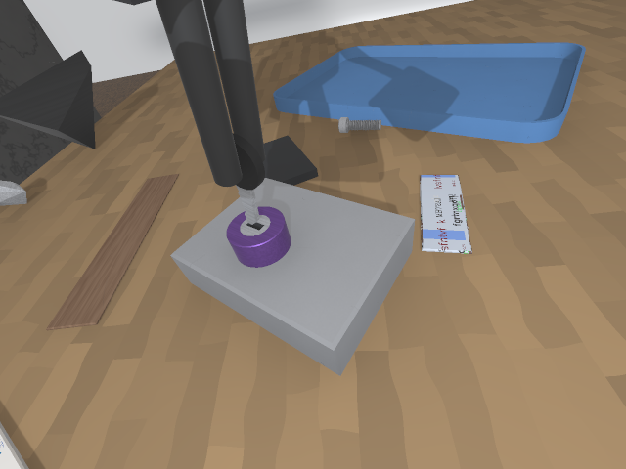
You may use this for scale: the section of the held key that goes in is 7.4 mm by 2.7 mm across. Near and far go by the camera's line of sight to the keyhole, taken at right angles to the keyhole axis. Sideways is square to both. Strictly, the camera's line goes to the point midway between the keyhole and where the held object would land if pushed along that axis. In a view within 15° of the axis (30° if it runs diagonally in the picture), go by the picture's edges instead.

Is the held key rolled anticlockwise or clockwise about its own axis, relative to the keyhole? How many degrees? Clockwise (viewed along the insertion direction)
Anticlockwise, 1.7°
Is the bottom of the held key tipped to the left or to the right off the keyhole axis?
Left
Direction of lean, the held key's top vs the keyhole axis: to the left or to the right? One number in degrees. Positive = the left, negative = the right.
-6.3
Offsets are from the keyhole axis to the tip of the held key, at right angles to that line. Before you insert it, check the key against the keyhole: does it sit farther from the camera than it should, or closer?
Farther
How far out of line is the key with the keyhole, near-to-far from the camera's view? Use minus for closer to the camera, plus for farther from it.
+2 mm
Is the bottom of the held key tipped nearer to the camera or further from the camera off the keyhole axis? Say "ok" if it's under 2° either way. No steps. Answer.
Further
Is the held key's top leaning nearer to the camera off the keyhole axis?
Yes
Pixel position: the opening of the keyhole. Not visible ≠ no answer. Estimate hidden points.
(255, 225)
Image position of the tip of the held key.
(252, 221)
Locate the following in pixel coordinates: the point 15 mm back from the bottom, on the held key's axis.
(246, 196)
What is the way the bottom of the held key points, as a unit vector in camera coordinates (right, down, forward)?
[0.00, 0.63, 0.77]
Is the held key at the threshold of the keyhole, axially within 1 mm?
Yes
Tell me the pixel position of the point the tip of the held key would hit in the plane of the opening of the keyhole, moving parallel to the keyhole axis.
(252, 222)
